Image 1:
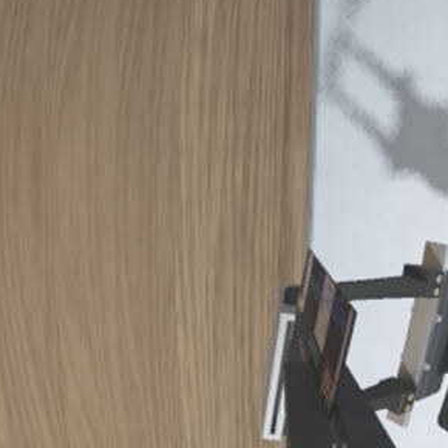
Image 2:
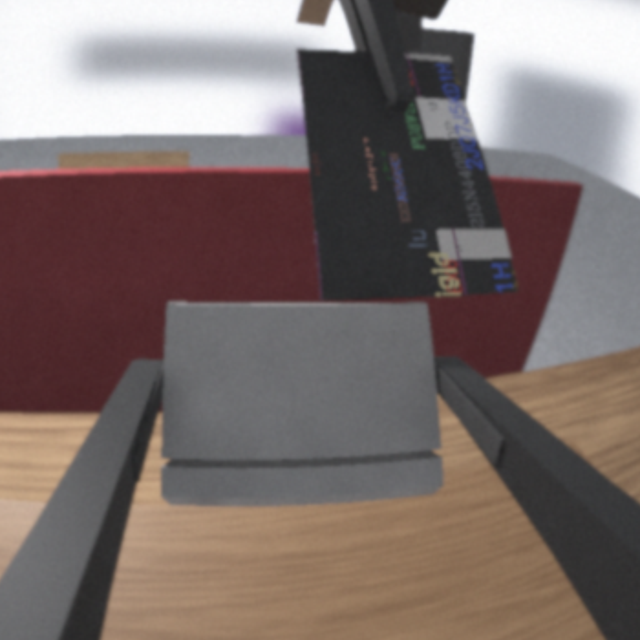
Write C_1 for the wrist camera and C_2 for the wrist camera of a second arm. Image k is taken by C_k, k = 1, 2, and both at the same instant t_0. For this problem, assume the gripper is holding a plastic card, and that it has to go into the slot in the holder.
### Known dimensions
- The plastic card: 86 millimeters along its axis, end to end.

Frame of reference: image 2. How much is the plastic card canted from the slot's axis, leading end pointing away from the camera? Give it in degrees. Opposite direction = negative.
0
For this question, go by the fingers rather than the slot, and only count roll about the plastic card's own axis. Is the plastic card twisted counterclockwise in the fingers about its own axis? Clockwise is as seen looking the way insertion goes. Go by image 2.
no
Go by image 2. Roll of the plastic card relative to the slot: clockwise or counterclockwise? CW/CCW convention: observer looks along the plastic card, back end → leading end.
clockwise
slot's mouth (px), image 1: (281, 381)
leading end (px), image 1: (296, 312)
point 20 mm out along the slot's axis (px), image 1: (283, 402)
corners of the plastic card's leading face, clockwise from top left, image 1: (307, 251), (309, 251), (286, 369), (284, 369)
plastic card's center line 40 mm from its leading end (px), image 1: (306, 350)
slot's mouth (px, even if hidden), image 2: (299, 309)
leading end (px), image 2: (426, 296)
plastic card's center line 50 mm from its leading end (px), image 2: (396, 135)
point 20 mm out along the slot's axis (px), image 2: (295, 234)
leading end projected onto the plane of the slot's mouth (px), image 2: (427, 305)
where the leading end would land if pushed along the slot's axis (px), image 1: (296, 311)
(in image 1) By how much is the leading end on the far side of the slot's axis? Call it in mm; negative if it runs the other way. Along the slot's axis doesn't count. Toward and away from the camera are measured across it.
-30
